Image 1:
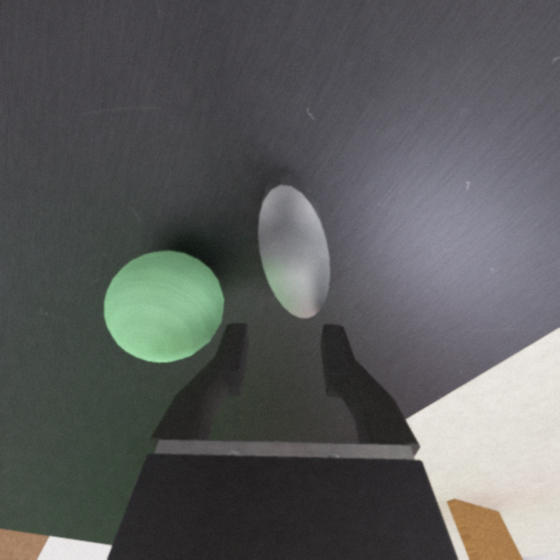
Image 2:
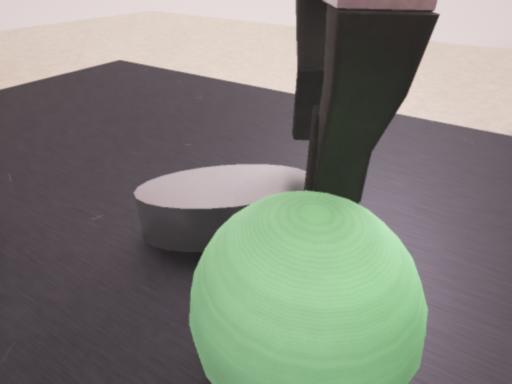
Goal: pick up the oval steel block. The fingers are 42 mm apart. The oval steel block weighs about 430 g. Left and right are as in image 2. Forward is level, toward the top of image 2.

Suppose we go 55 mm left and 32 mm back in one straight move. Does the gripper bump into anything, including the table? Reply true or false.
true
